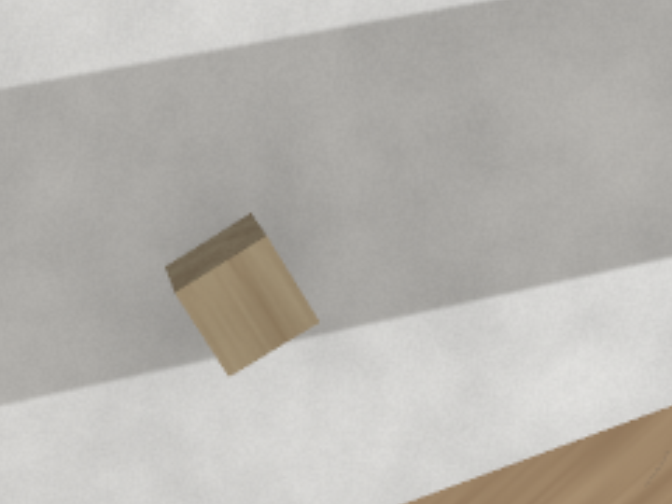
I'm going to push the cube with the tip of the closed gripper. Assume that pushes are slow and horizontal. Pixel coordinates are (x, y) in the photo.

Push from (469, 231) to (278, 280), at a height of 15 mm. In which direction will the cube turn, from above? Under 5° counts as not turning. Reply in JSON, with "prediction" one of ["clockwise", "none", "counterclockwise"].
{"prediction": "none"}
